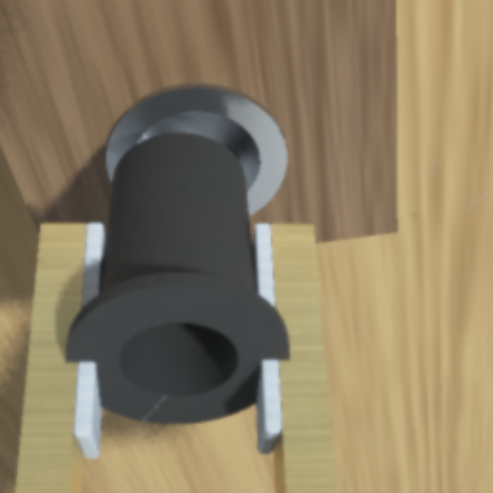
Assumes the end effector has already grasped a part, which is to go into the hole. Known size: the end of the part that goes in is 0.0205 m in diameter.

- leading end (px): [179, 186]
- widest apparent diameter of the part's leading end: 134 px
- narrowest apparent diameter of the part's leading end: 102 px
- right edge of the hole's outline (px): [260, 163]
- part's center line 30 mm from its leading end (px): [179, 338]
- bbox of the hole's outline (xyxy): [134, 111, 260, 211]
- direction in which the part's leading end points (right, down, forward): [-0.07, -0.69, 0.72]
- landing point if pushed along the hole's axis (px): [179, 151]
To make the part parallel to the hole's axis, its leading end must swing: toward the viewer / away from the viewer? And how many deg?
0°
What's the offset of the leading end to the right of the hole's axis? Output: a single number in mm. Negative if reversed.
-3
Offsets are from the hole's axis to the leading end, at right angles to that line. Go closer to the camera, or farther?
Farther.
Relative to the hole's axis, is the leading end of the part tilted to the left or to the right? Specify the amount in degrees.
0°
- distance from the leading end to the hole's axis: 4 mm
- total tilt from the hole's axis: 0°
